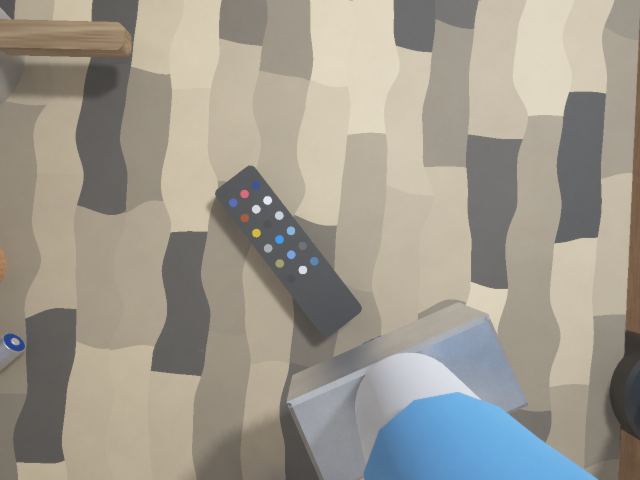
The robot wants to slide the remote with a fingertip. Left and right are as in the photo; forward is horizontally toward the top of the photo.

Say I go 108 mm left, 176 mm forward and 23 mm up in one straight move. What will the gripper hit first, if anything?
The remote
